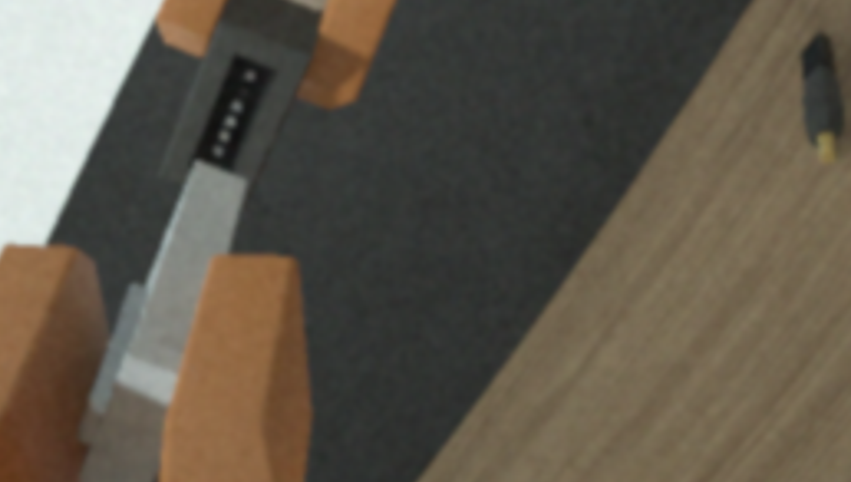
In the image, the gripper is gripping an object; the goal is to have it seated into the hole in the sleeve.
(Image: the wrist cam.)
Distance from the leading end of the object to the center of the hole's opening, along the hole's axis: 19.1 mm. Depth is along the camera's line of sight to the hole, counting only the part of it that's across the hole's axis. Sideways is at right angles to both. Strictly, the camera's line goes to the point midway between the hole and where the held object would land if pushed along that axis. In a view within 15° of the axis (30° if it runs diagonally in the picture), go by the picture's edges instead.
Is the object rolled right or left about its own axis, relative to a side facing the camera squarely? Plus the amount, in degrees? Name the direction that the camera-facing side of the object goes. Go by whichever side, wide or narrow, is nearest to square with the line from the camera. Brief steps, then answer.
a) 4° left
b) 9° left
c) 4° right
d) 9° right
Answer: Across its tip, its midline runs from (171, 223) to (218, 242)
Square to the camera, that would run from (170, 224) to (219, 240)
So it's rolled about 4° right
Final answer: c
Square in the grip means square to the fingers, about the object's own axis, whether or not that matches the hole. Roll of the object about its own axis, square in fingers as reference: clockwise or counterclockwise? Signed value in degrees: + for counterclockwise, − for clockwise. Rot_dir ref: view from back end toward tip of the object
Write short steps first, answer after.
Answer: Across its tip, its midline runs from (171, 223) to (218, 242)
Square in the fingers, that would run from (170, 231) to (220, 233)
So it's rolled about 24° clockwise
Final answer: -24
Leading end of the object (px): (195, 232)
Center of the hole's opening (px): (231, 121)
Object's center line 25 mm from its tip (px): (131, 442)
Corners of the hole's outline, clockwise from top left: (234, 52), (279, 70), (228, 185), (186, 168)
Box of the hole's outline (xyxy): [186, 52, 279, 185]
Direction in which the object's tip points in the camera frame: [0.01, -0.41, 0.91]
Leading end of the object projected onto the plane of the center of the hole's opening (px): (230, 122)
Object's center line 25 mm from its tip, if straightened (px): (130, 442)
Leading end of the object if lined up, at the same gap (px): (195, 231)
